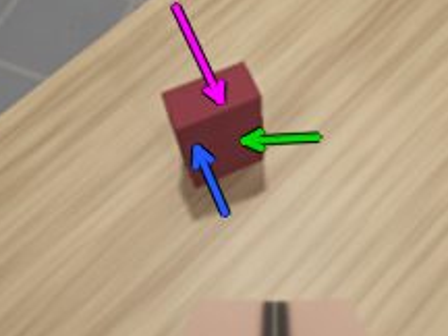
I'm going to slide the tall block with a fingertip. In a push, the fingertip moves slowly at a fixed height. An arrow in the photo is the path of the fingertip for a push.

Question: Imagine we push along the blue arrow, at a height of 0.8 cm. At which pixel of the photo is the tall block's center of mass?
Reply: [217, 129]

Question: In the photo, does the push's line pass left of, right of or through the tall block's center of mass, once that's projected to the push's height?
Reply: Left of it

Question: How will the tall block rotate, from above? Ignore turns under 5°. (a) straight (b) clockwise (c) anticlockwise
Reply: b
